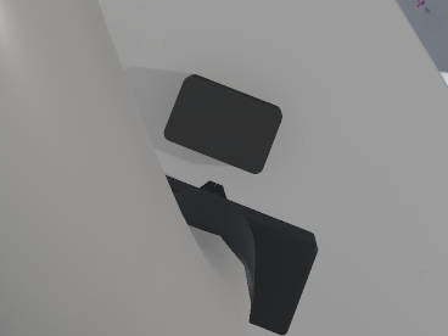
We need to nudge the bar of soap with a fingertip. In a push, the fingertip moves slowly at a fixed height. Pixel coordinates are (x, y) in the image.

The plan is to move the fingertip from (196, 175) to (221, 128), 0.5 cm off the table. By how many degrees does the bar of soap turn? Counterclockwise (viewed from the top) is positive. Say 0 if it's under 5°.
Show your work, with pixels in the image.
In the image, it goes mostly up.
The center of mass is at (224, 122).
The push's line passes through the center of mass.
Pushing up, through the center of mass, slides it with almost no turn.
Answer: 0
